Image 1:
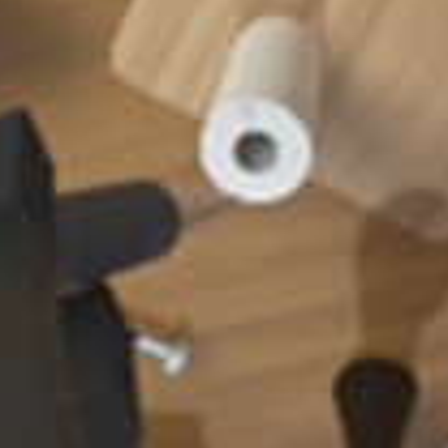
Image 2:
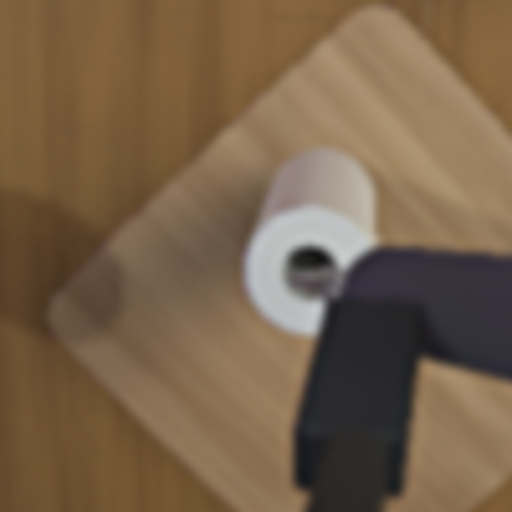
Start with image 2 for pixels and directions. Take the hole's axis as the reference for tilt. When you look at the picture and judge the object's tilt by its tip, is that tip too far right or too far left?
The tip is too far left.

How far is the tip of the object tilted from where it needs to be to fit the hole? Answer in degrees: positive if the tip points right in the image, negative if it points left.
-20°

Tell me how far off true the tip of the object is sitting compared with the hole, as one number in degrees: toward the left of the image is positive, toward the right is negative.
20°

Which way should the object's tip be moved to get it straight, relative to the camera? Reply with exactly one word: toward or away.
toward

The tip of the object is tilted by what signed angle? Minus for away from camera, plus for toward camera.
-16°

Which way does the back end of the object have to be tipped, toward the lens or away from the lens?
Away from the lens

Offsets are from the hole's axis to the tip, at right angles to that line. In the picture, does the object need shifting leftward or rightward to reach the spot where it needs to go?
It needs shifting rightward.

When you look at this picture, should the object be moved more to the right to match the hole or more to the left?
right

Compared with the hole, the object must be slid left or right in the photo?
Right

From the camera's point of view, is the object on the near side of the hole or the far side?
The near side.

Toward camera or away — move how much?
2.3 mm away from the camera.
